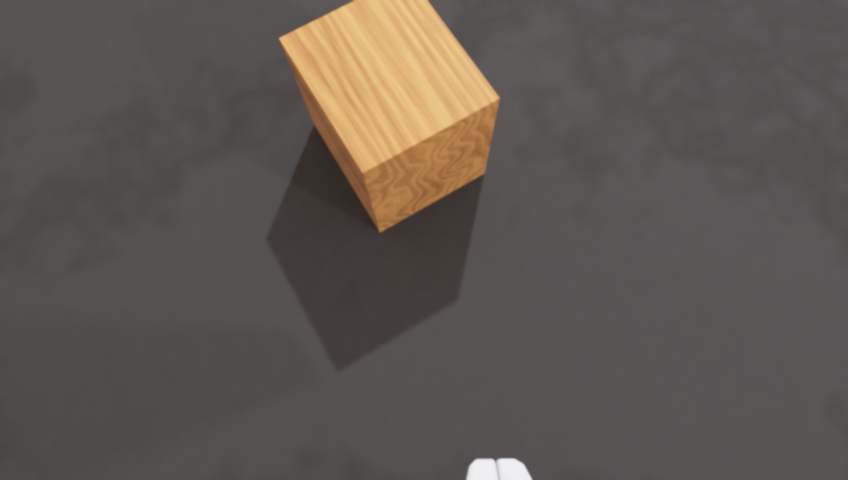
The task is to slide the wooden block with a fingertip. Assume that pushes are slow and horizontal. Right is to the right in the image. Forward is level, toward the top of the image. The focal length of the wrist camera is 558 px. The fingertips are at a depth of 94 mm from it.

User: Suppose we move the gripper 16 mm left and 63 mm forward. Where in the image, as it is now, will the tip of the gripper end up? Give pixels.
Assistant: (401, 140)

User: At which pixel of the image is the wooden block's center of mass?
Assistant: (392, 113)

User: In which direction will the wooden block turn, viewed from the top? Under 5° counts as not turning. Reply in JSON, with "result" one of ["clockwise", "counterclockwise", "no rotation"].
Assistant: {"result": "no rotation"}

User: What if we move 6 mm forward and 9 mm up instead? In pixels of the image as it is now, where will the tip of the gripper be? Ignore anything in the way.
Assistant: (499, 438)

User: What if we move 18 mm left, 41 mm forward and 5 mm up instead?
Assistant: (389, 237)

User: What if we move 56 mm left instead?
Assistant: (163, 474)

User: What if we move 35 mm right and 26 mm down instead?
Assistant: (649, 463)
